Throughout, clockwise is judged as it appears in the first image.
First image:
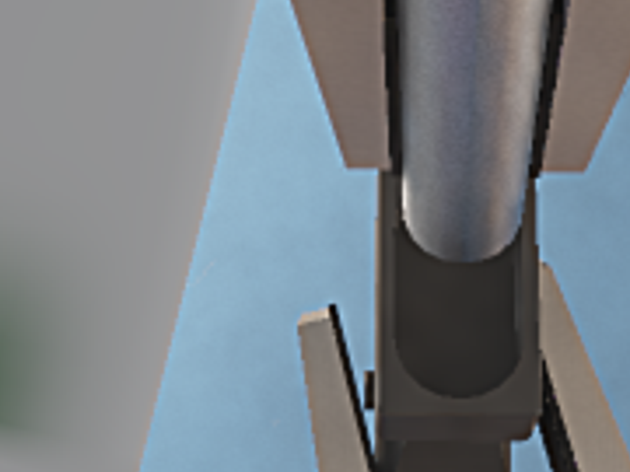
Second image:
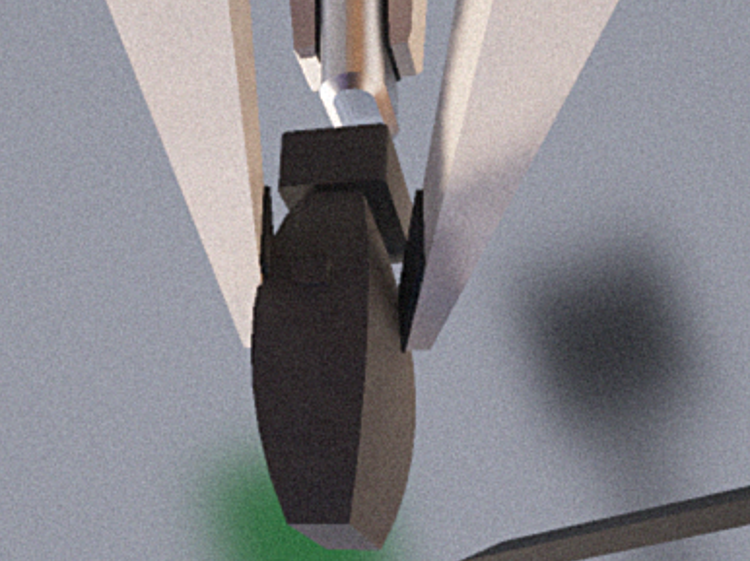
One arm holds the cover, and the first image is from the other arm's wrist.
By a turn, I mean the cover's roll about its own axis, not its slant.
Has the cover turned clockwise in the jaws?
yes
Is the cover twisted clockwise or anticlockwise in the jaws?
clockwise
